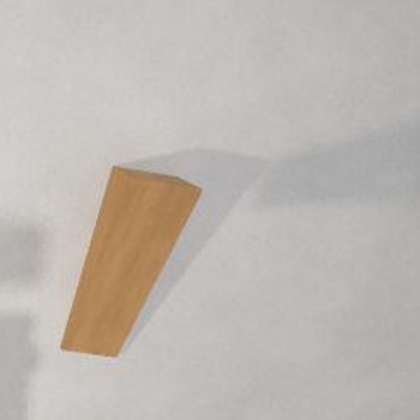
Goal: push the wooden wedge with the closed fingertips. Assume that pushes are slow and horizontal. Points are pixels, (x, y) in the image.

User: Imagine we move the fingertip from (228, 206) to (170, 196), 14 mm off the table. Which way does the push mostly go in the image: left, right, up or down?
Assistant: left

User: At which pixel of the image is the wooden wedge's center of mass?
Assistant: (126, 251)

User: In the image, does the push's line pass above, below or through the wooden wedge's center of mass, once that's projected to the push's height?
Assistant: Above it

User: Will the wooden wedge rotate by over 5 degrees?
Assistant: Yes
